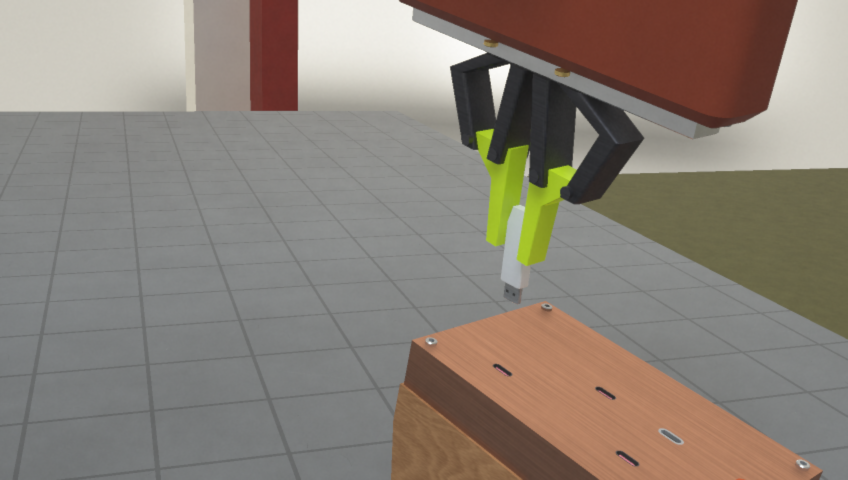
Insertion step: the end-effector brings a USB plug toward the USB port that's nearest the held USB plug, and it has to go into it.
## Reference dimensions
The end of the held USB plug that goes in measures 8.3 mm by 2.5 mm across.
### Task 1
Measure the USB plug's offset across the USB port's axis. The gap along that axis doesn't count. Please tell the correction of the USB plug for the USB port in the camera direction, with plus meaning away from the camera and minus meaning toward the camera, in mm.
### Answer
+3 mm
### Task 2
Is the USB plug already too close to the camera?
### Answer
Yes
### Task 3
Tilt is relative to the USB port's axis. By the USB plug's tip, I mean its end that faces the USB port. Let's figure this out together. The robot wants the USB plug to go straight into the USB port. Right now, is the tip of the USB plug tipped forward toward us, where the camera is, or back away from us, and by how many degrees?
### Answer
Forward toward us, 2 degrees.
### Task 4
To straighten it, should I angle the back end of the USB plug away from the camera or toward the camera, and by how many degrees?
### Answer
Toward the camera, 2 degrees
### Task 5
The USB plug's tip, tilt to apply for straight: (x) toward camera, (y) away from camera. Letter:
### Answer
y
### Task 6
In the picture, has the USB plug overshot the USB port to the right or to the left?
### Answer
It has overshot to the left.
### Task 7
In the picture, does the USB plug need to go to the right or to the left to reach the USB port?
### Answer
It needs to go to the right.
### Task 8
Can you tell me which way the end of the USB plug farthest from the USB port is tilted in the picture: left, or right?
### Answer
Left
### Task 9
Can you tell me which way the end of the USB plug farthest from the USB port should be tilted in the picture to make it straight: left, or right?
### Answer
Right
